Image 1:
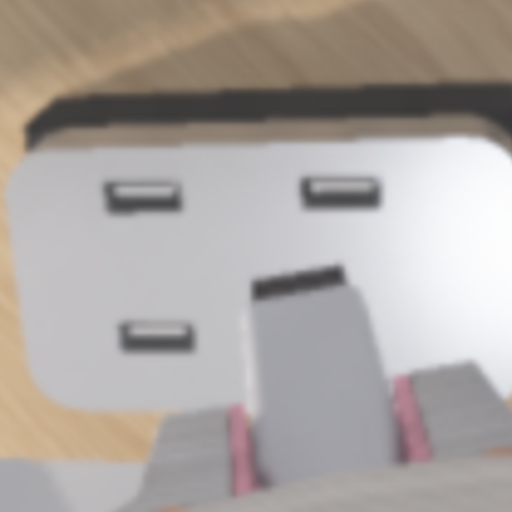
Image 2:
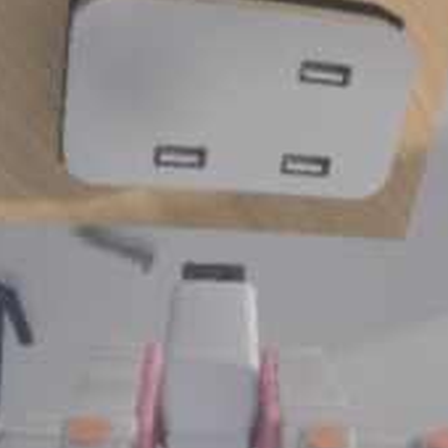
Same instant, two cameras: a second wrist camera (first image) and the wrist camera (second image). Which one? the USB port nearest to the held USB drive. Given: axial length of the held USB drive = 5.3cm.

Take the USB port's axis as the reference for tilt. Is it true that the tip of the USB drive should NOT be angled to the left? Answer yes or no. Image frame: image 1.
yes
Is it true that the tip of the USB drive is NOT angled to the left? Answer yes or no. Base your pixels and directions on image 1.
no
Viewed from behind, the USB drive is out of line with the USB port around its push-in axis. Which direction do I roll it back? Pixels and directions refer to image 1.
Clockwise
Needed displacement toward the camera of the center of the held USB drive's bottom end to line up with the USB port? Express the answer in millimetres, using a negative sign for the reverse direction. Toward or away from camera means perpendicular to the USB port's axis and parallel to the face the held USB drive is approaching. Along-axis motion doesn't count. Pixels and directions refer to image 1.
-3.6
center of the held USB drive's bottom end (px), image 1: x=299, y=286
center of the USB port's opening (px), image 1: x=341, y=193
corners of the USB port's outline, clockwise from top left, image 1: x=300, y=178, x=380, y=176, x=381, y=207, x=302, y=209
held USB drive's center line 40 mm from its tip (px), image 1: x=327, y=445
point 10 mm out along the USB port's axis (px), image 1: x=334, y=213
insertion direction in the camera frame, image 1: [0.20, -0.28, 0.94]
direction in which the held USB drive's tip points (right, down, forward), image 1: [0.00, -0.32, 0.95]
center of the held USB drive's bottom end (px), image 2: x=213, y=273
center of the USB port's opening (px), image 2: x=180, y=156
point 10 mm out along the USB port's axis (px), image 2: x=186, y=172
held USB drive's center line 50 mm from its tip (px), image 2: x=207, y=435
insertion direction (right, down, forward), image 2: [-0.19, -0.63, 0.75]
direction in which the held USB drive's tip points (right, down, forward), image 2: [-0.01, -0.58, 0.81]
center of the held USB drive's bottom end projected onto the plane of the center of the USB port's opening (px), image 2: x=179, y=171
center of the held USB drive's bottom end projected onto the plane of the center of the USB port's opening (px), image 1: x=338, y=169
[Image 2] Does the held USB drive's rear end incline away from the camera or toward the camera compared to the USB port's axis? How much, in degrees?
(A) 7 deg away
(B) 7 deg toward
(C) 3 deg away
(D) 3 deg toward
B
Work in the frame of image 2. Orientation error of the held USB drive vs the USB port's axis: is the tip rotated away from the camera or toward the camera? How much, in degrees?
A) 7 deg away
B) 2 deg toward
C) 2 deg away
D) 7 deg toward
A
